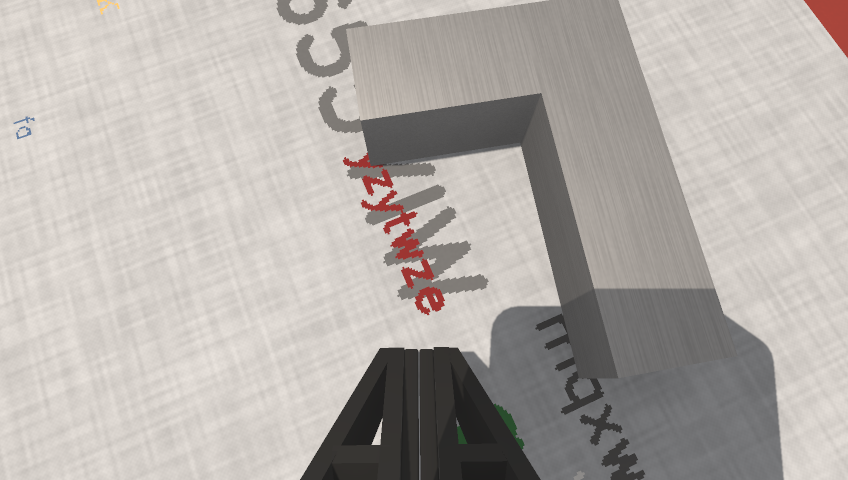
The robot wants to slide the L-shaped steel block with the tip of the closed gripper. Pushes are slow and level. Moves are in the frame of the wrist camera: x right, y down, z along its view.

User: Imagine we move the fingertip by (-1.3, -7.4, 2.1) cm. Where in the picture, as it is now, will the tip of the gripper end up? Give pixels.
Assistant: (363, 5)

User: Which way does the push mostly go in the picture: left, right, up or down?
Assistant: up

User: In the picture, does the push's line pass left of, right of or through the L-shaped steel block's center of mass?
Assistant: Left of it

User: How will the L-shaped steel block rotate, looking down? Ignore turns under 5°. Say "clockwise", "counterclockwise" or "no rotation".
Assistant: clockwise

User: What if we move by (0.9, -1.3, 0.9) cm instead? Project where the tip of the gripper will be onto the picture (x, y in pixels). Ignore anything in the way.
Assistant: (465, 285)

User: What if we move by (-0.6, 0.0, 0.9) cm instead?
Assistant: (386, 353)
